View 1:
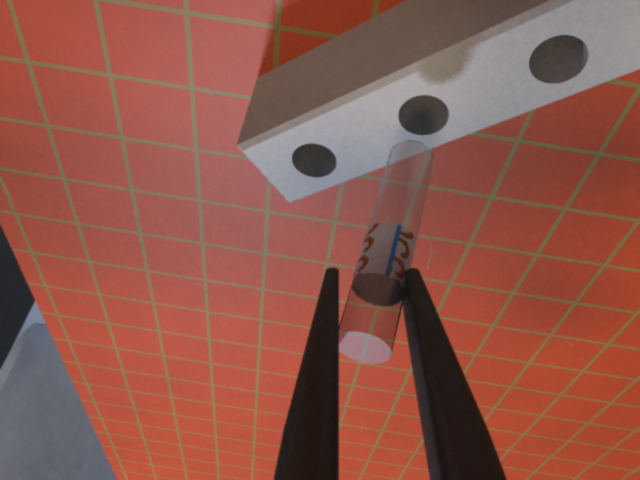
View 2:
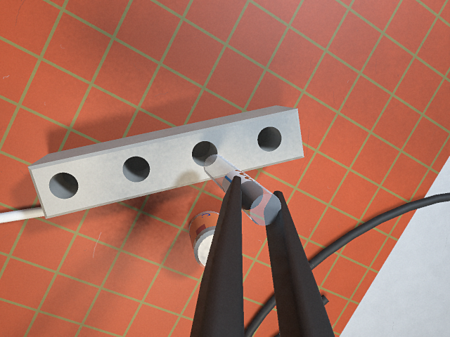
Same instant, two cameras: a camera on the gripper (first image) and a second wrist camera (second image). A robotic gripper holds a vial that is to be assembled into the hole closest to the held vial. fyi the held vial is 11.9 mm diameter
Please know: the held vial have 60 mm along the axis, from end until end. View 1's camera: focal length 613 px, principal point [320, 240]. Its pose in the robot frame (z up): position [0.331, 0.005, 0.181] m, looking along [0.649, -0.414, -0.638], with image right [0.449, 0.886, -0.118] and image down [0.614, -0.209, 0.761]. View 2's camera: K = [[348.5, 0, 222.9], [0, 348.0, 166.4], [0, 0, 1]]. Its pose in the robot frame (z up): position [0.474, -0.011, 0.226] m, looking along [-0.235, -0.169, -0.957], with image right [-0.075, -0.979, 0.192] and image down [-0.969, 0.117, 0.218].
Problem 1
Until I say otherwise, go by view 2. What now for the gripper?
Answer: Swing the vial's tail end 7.7° to the left and 3.1° toward the top of the picture, pivoting on its tip. Move the vial 2 mm to the left and 2 mm toward the top of the picture. Then slide it straight in.
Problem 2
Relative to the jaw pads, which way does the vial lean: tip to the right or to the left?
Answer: Left
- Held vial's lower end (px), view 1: [412, 156]
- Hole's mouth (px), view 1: [423, 115]
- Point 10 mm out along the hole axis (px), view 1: [423, 138]
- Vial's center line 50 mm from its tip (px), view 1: [373, 308]
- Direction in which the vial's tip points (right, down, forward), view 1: [0.26, -0.74, 0.62]
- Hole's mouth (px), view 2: [204, 153]
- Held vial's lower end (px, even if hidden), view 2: [214, 165]
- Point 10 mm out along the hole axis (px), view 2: [207, 157]
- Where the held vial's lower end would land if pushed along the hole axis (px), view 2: [208, 158]
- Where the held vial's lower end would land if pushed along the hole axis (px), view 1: [413, 110]
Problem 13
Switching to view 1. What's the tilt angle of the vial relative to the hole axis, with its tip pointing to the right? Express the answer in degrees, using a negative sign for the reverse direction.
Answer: +8.3
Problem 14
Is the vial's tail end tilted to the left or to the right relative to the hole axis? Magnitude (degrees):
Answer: Left, 8.3°
